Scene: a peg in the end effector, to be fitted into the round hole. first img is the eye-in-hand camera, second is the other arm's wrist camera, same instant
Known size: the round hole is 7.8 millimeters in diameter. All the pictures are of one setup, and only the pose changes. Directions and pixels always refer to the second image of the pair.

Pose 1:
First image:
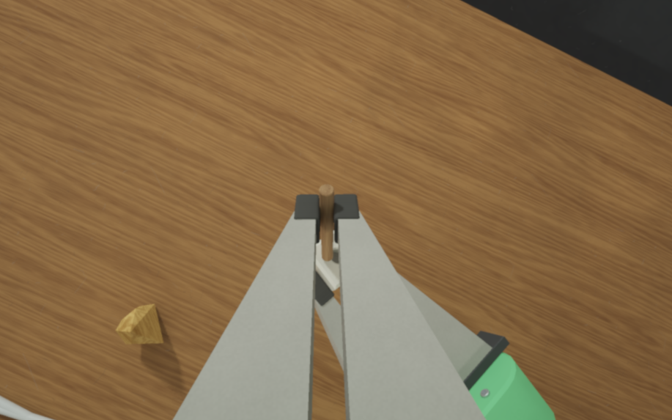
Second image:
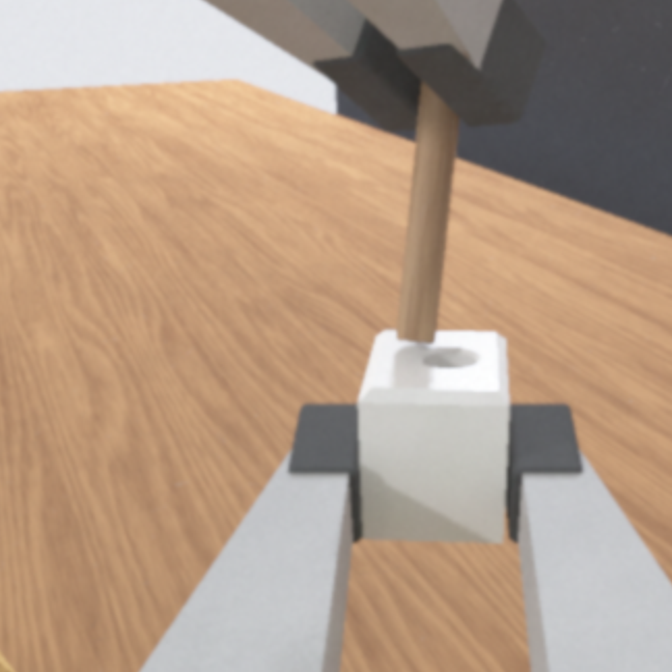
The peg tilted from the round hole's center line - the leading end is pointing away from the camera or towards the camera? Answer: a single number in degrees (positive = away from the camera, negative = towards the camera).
-20
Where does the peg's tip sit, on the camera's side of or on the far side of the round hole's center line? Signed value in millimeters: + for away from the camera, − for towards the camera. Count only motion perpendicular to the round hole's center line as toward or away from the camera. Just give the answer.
3.1

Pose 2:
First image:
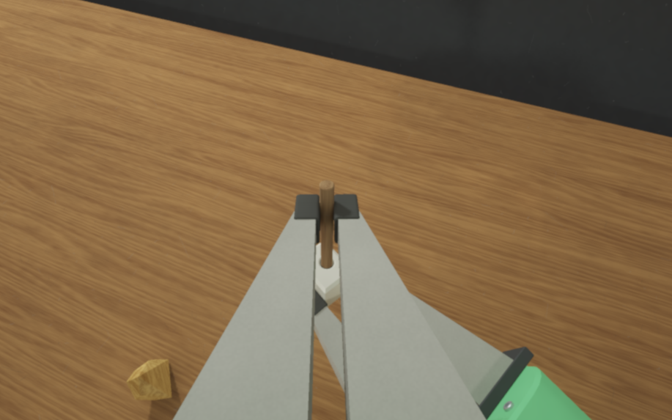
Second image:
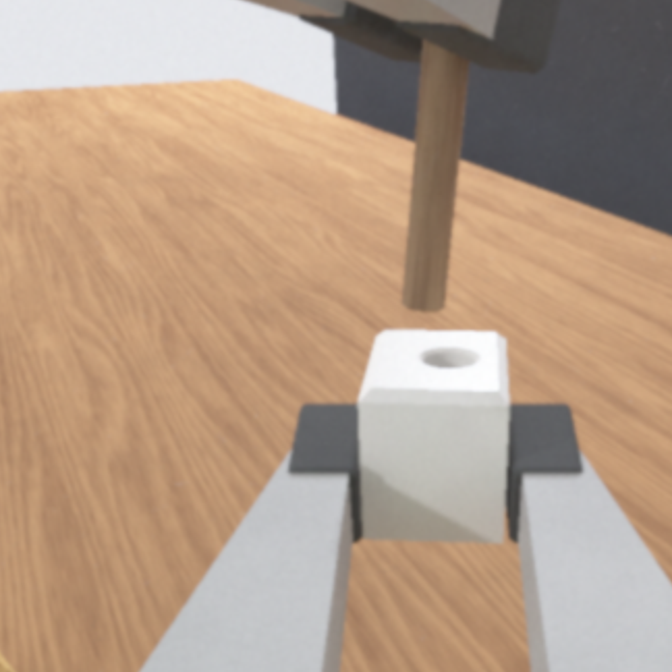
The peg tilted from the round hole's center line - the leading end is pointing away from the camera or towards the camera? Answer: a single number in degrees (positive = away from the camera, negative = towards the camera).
-5
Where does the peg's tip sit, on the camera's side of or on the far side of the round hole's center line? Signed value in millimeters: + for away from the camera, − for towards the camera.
-4.1
